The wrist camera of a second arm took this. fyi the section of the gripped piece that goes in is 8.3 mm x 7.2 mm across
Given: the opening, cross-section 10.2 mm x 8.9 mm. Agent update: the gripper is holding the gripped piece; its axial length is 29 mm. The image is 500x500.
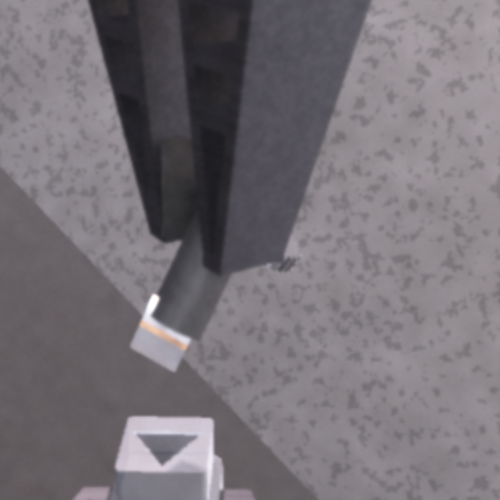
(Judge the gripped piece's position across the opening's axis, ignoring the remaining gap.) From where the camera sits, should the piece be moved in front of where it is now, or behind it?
in front
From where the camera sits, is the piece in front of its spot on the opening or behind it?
behind
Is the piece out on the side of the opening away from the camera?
Yes
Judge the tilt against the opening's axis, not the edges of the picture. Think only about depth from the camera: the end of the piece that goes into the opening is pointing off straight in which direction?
Toward the camera
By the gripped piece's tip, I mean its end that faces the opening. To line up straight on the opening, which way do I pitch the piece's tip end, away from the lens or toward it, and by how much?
Away from the lens, 15.1°
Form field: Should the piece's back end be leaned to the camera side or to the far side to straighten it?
The back end should be leaned 15.1° to the camera side.
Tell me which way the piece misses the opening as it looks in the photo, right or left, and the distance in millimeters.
Left, 1 millimeter
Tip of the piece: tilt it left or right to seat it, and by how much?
Right by 26.3°
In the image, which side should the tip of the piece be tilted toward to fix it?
Right
